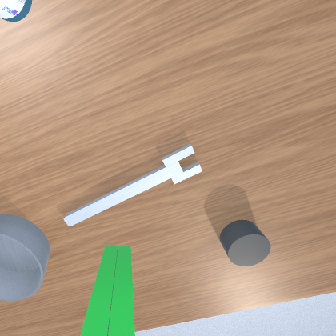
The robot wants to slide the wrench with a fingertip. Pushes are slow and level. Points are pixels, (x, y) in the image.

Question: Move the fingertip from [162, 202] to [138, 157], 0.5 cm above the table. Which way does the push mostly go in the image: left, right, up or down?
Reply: up

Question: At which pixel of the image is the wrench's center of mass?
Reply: [132, 188]

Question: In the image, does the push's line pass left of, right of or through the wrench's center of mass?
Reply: Right of it

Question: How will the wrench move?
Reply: It slides, and turns counterclockwise by about 25° (seen from above).
